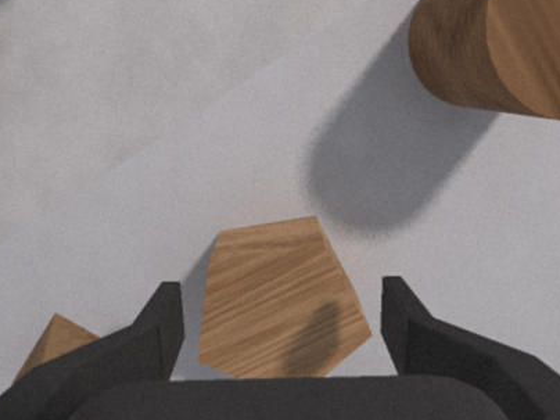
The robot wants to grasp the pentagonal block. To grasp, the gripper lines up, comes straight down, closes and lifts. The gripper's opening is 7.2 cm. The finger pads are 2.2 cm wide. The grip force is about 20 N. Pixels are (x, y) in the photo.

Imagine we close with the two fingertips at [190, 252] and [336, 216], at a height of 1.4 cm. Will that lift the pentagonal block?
Yes.
